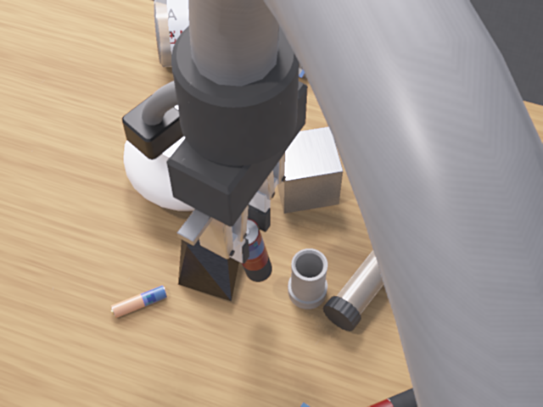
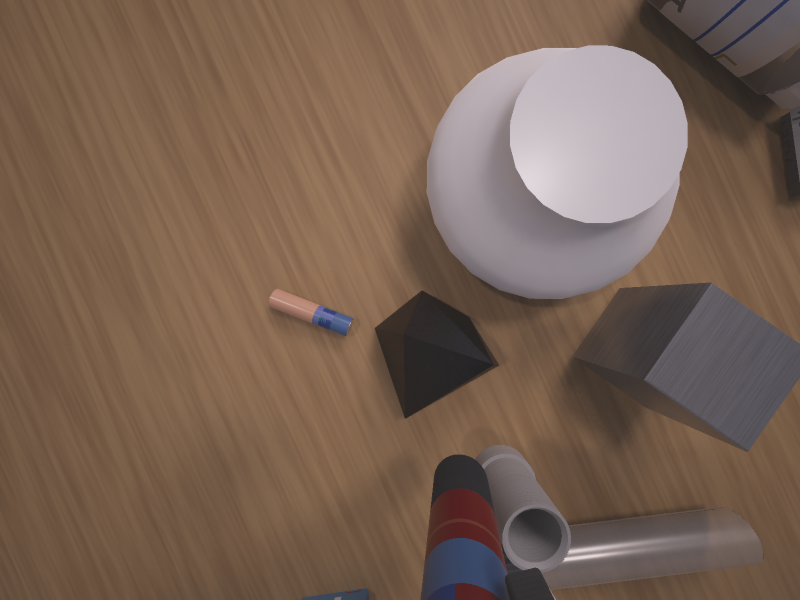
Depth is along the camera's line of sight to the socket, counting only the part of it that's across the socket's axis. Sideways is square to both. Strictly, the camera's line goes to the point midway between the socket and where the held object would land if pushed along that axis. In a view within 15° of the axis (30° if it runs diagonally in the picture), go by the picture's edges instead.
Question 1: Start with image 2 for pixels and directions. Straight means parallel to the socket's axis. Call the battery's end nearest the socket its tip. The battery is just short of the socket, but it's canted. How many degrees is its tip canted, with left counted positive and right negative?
-7.4°
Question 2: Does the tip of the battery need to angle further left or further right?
Further left
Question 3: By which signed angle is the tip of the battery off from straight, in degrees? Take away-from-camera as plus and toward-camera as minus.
+5.2°
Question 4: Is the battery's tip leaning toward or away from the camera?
It's leaning away from the camera.
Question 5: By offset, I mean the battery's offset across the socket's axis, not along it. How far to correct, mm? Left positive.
-18.0 mm
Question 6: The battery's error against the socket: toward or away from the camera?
Toward
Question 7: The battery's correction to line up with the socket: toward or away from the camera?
Away
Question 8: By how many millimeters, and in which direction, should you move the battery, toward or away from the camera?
34.7 mm away from the camera
